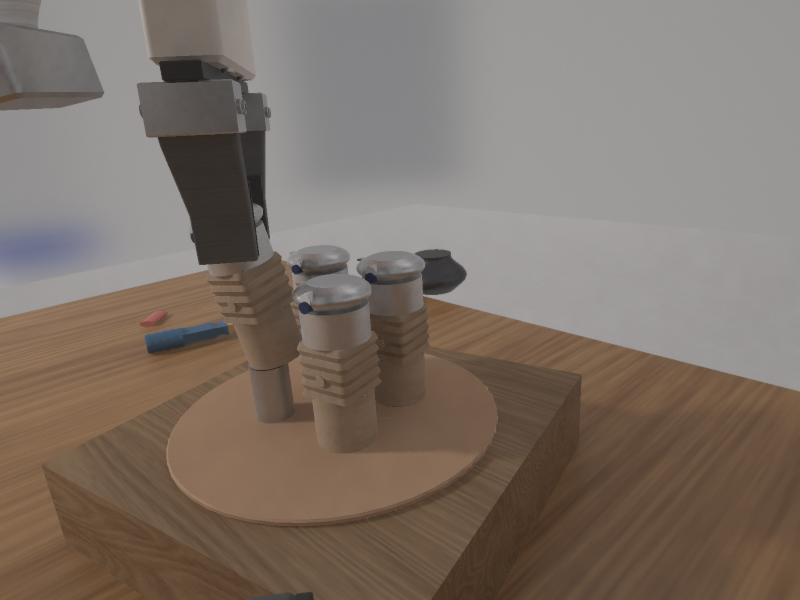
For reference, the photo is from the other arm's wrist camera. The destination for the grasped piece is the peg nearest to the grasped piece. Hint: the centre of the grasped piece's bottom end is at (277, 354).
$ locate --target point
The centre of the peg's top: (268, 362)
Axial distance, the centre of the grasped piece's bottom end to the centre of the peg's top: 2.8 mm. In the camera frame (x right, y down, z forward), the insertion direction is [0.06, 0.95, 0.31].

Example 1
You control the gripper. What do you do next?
Tilt the grasped piece's rear end 11° to the right, pivoting on its lower end. Move the grasped piece 4.9 mm to the left and 1.0 mm toward the viewer. Then slide it straight on.
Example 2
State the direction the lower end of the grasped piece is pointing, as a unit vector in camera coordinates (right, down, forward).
[0.24, 0.89, 0.38]
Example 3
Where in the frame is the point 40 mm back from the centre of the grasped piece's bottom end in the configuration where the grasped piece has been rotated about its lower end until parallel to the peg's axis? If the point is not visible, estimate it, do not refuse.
(265, 275)
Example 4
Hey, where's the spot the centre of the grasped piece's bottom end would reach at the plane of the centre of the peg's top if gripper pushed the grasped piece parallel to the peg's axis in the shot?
(278, 360)
